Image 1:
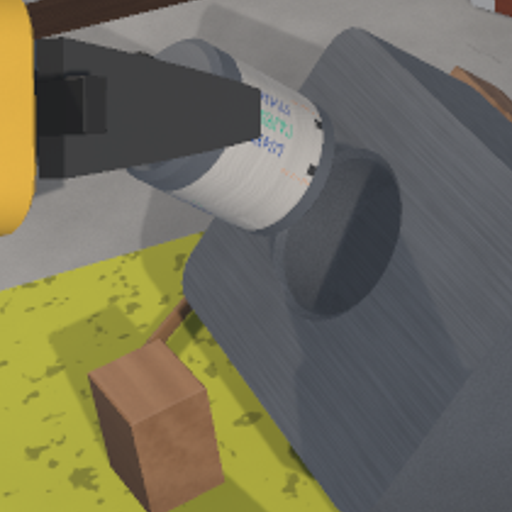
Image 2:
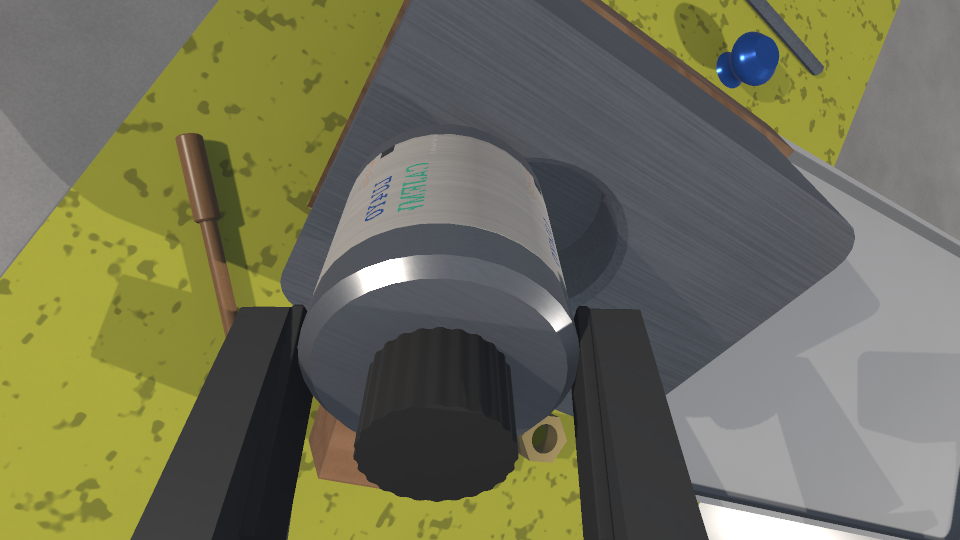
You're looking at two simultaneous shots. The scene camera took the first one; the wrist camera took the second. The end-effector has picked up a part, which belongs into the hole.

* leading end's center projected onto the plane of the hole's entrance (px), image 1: (305, 178)
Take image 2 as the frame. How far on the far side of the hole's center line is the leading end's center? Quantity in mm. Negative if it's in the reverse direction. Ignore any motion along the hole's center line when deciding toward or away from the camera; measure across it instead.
-15
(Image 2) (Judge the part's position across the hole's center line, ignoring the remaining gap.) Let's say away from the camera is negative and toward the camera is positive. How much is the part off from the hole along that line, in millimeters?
+15 mm
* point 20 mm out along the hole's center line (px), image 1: (279, 210)
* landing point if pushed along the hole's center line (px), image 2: (449, 193)
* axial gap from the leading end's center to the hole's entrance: 7 mm
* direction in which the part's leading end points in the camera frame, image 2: [-0.03, -0.60, 0.80]
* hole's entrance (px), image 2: (526, 249)
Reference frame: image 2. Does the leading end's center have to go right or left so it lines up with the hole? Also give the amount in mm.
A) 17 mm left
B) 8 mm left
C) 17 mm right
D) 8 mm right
C
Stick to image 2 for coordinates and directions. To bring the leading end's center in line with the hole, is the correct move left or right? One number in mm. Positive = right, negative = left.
17
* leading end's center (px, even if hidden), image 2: (448, 211)
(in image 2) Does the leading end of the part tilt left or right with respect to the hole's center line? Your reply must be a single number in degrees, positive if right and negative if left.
-1.5
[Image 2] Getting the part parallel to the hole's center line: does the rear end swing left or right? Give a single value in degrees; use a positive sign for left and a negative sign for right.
1.5
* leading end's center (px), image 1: (286, 170)
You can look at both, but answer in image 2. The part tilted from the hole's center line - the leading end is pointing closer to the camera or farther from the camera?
farther
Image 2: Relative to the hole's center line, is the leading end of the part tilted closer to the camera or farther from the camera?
farther
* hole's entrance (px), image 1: (335, 233)
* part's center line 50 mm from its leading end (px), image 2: (438, 413)
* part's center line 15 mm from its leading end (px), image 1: (246, 149)
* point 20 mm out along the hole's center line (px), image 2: (532, 308)
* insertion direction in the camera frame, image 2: [-0.01, -0.64, 0.77]
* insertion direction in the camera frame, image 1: [0.72, 0.26, 0.64]
